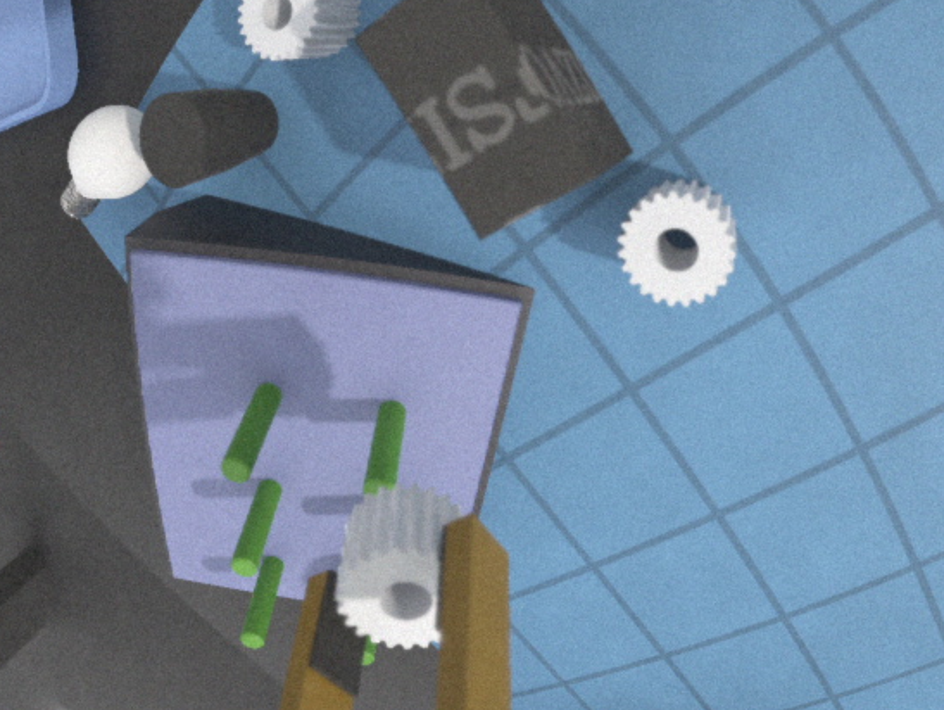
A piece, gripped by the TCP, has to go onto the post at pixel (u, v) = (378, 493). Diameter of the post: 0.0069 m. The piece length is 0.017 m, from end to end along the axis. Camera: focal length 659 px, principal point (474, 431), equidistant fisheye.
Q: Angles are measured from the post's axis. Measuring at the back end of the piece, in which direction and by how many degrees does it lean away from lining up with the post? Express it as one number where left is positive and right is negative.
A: -2.1°
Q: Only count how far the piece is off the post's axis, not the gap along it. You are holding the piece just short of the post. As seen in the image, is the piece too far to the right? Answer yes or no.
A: Yes
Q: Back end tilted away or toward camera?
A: toward
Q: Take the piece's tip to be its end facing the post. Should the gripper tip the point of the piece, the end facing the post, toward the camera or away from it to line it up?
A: Toward the camera
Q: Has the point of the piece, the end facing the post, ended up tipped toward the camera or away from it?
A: Away from it
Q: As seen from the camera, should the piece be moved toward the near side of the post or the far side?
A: far
